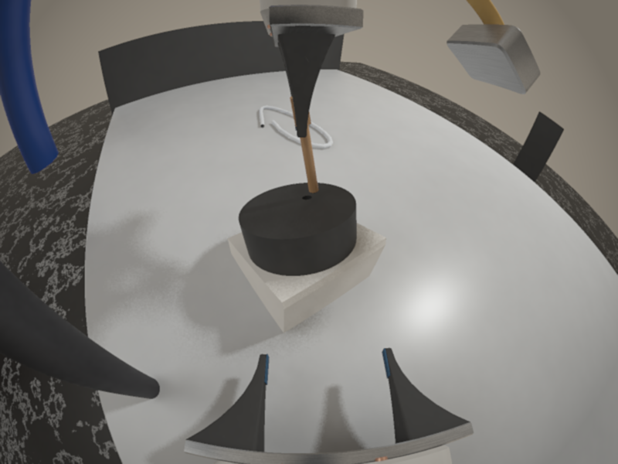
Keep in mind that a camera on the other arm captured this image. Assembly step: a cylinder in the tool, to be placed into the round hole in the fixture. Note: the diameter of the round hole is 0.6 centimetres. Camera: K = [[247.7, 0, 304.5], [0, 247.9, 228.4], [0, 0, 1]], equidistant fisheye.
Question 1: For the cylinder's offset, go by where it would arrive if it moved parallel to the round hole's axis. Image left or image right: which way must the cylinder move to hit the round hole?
Image left
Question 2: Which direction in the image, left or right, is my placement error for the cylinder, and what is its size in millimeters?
Right, 4.6 mm
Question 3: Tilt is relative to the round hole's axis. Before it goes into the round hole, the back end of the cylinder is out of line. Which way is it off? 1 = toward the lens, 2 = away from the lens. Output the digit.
1
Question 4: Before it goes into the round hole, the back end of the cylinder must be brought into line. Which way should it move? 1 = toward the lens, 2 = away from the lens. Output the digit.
2
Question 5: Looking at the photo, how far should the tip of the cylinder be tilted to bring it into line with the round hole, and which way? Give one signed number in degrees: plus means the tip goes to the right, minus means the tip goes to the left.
-2.4°
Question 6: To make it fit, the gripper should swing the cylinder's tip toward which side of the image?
Left
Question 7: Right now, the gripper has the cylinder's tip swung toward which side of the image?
Right
